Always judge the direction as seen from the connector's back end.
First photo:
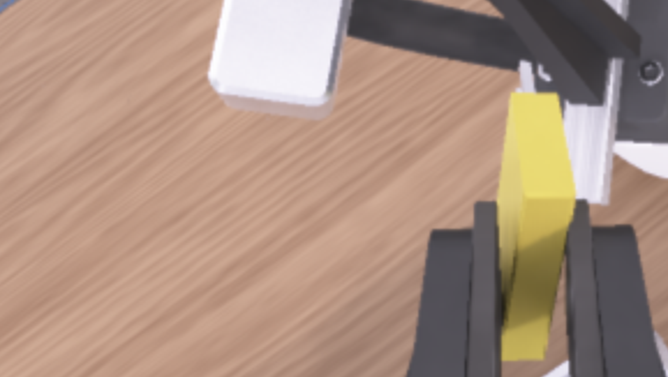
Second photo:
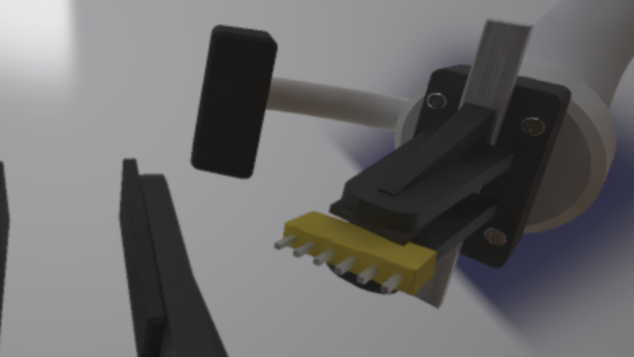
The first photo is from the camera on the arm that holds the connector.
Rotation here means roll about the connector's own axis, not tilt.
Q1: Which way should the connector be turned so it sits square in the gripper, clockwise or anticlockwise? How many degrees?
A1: 8 degrees anticlockwise
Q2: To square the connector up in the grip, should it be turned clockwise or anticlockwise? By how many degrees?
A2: 8 degrees anticlockwise
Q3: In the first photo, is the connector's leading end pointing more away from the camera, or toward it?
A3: away
